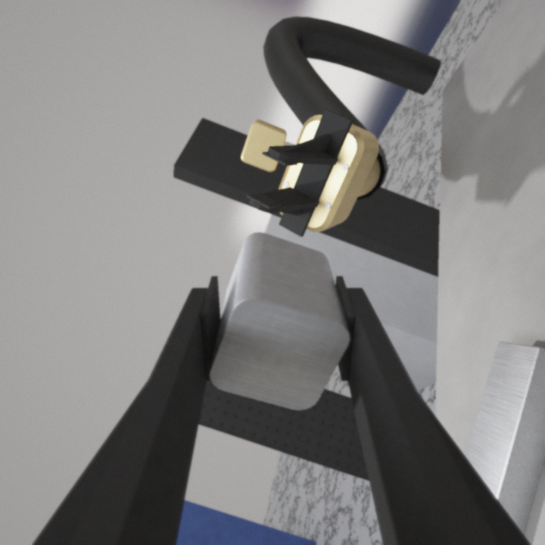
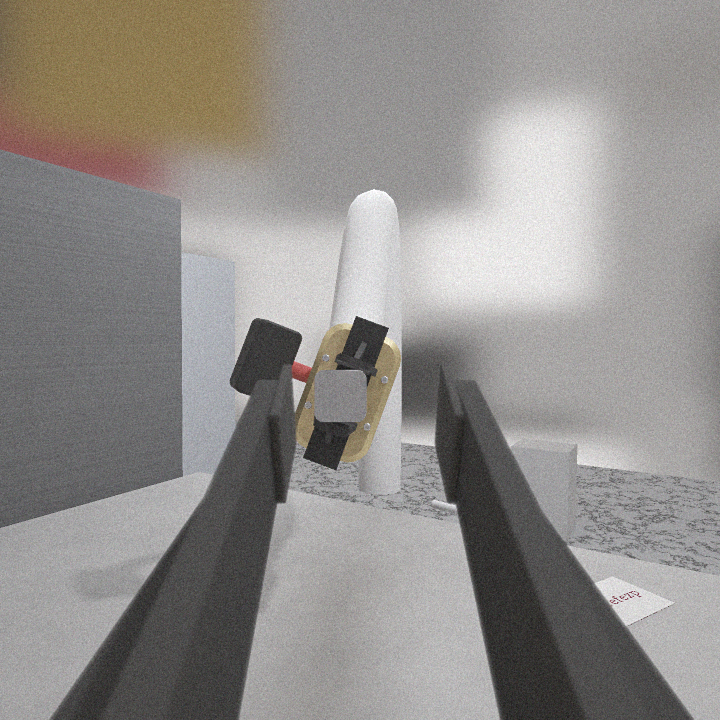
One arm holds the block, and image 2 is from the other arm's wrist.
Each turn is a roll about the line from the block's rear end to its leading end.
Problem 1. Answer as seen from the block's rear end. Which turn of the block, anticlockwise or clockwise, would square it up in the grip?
Anticlockwise

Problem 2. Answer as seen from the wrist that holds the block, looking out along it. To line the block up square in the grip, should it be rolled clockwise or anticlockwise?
Anticlockwise

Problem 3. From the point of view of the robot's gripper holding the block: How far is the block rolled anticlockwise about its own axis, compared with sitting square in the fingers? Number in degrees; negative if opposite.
-20

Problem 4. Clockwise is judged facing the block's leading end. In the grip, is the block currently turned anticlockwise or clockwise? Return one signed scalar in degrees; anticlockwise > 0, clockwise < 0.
+20

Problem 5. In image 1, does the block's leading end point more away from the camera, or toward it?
Away
